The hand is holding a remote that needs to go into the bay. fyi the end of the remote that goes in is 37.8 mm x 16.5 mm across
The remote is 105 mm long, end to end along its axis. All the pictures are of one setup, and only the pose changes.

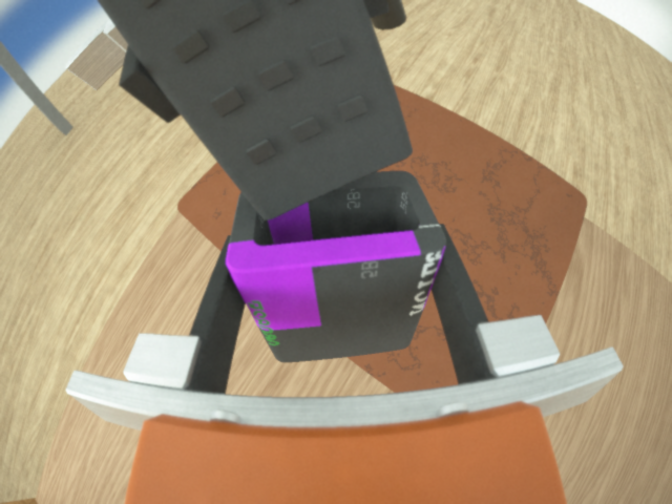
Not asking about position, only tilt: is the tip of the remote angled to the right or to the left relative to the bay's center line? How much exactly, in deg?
right, 19°
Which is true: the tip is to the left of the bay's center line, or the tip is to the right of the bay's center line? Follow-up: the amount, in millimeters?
left, 0.1 mm
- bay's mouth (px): (334, 212)

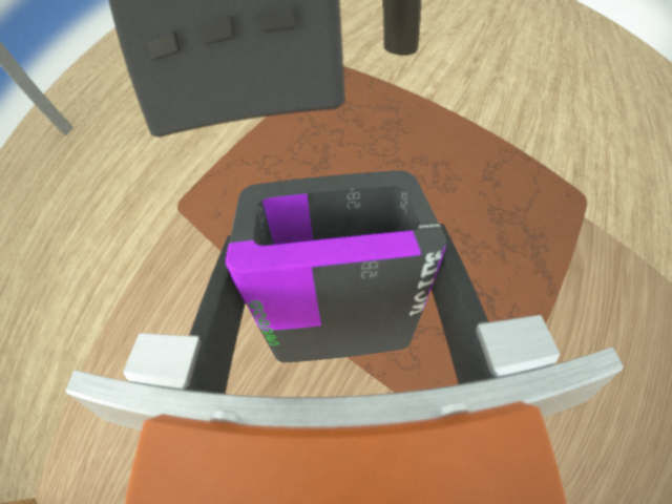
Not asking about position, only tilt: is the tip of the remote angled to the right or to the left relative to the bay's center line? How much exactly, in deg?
right, 1°
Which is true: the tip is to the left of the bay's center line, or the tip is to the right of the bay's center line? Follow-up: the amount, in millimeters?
left, 15.5 mm
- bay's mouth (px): (334, 212)

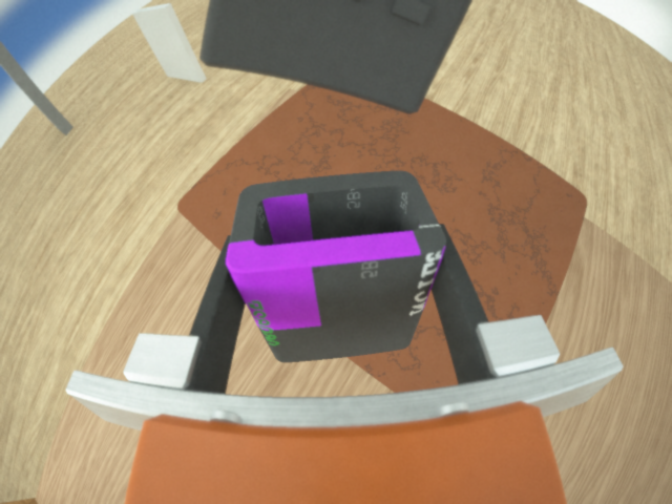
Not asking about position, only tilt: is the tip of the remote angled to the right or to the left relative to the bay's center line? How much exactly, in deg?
left, 20°
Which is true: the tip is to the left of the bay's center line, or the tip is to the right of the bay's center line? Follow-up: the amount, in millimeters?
left, 2.6 mm
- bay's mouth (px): (334, 212)

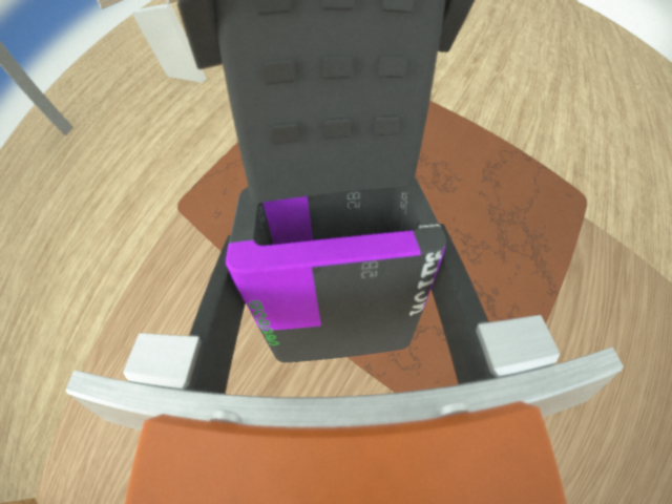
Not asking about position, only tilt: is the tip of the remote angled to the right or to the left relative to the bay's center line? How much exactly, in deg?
left, 2°
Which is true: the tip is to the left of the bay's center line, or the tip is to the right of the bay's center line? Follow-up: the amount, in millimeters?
left, 0.4 mm
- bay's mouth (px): (334, 212)

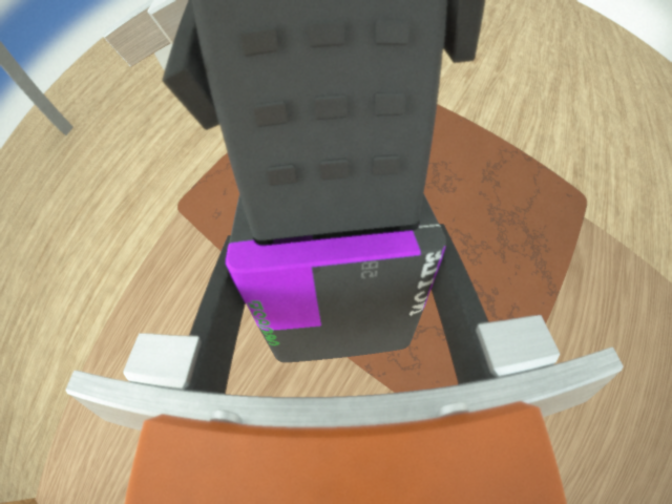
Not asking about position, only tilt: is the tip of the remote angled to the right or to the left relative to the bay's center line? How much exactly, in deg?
0°
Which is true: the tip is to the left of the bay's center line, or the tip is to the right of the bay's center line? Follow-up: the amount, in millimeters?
left, 0.1 mm
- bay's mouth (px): (334, 212)

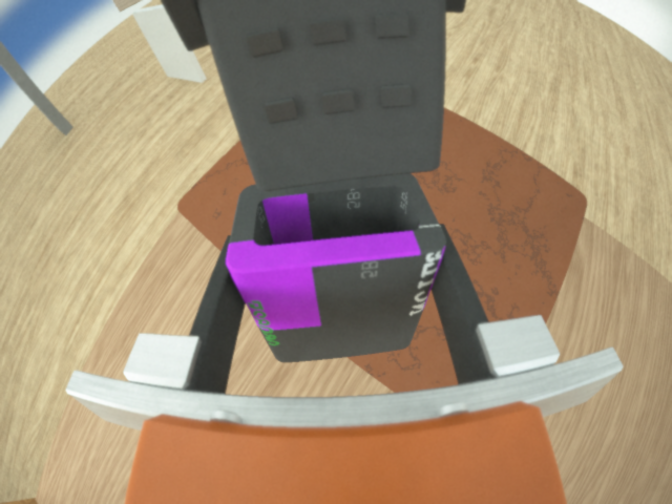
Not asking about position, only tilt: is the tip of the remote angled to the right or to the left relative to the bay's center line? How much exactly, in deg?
right, 5°
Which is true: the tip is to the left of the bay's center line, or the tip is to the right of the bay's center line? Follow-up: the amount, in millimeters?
right, 3.1 mm
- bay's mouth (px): (334, 212)

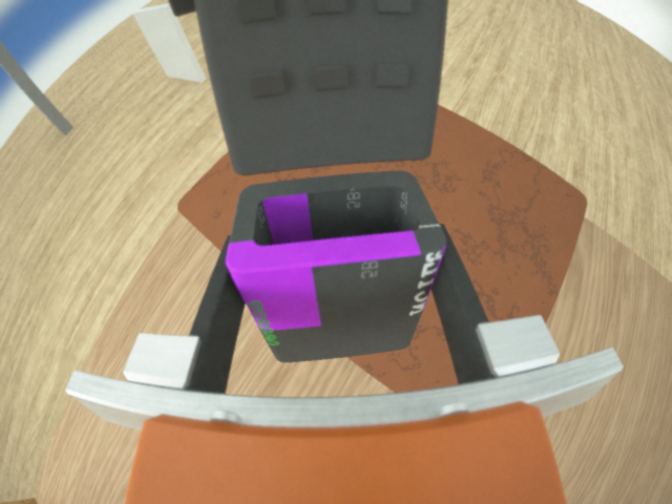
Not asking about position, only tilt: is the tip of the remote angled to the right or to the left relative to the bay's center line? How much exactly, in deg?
0°
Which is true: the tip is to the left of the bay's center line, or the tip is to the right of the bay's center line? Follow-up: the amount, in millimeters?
0.0 mm
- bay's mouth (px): (334, 212)

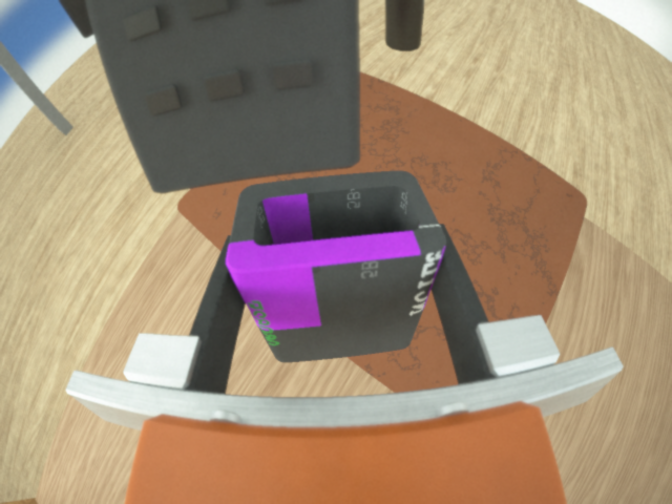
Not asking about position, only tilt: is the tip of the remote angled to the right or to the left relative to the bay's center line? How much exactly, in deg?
0°
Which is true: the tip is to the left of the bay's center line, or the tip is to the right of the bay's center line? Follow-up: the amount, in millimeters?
left, 15.1 mm
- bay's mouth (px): (334, 212)
